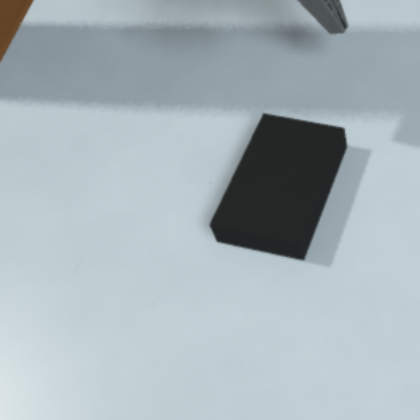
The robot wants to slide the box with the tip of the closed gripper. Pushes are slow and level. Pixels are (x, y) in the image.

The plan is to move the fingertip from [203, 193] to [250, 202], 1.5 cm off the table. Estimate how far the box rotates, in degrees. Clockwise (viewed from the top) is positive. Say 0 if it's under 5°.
-16
